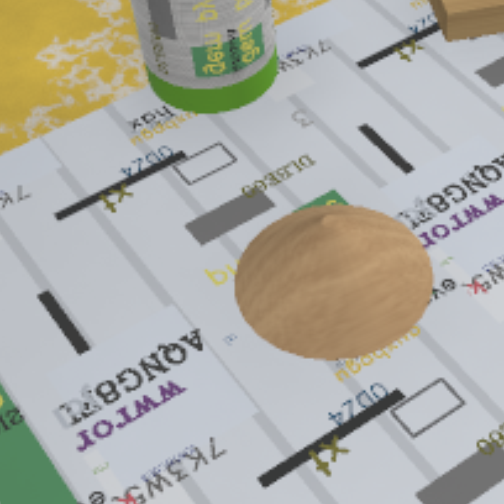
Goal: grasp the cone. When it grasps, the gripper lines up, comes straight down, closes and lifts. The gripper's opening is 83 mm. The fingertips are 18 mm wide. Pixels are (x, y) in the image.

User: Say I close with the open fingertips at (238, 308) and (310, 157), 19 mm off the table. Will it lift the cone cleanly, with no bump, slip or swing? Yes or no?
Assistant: No
